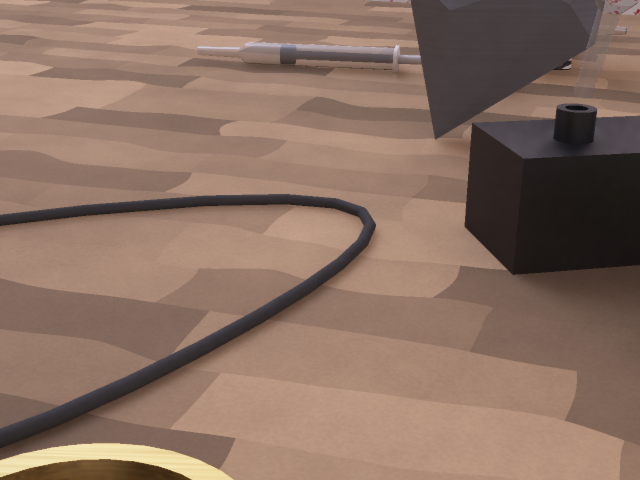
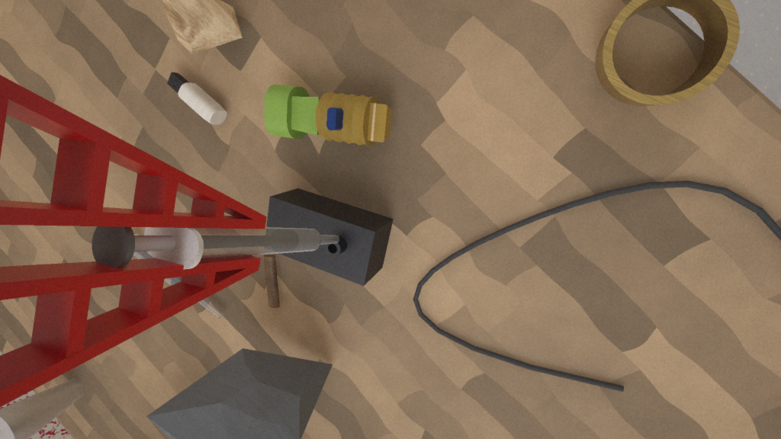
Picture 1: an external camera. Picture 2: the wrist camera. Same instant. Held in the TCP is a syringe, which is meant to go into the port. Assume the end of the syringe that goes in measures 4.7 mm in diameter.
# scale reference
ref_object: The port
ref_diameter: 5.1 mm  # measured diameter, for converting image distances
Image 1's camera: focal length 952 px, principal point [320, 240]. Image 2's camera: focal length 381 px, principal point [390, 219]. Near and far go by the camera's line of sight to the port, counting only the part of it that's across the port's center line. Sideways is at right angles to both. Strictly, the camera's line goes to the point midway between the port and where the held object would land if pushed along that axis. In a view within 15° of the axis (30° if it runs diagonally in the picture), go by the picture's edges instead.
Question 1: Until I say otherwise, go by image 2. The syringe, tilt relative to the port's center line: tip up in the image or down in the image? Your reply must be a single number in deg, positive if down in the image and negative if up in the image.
13.4
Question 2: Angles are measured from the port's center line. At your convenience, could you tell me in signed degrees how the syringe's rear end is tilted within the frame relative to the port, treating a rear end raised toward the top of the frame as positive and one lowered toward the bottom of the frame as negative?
+13.4°
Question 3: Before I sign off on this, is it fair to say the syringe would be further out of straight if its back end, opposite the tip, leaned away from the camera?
No
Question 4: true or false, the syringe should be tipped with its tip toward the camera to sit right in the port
true
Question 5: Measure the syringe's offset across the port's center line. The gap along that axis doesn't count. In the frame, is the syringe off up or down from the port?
up
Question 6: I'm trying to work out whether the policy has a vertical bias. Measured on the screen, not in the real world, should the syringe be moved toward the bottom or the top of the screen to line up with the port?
Bottom
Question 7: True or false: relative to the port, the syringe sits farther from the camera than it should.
False
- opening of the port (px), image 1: [576, 107]
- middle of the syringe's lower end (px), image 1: [582, 94]
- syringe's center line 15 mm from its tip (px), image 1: [603, 29]
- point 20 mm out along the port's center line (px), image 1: [587, 17]
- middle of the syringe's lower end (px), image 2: [336, 239]
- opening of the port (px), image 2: [332, 248]
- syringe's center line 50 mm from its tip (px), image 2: [269, 240]
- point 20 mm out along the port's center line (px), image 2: [311, 262]
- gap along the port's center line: 4.9 mm
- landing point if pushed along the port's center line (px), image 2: [340, 236]
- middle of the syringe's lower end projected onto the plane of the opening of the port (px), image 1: [579, 116]
